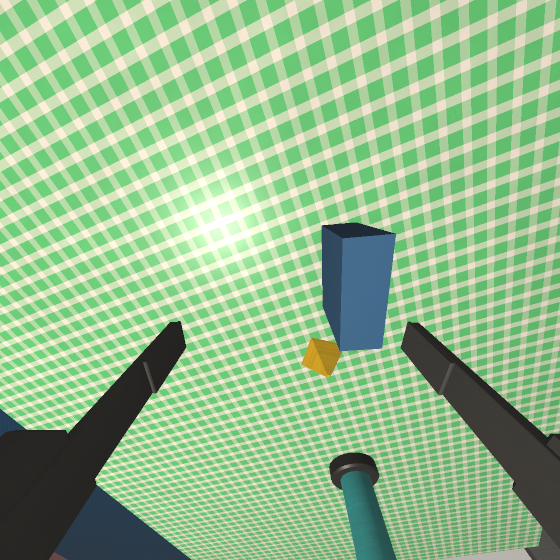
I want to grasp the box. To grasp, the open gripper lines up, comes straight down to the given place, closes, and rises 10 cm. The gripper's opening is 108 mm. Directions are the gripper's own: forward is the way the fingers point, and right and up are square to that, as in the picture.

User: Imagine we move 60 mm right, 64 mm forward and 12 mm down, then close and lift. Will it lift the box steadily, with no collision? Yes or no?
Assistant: No

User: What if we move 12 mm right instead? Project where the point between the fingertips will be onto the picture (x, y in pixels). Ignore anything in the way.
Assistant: (318, 335)

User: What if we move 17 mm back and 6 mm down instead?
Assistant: (295, 370)

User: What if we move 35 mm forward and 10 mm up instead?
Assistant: (290, 286)

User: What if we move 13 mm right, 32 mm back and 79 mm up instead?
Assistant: (375, 107)
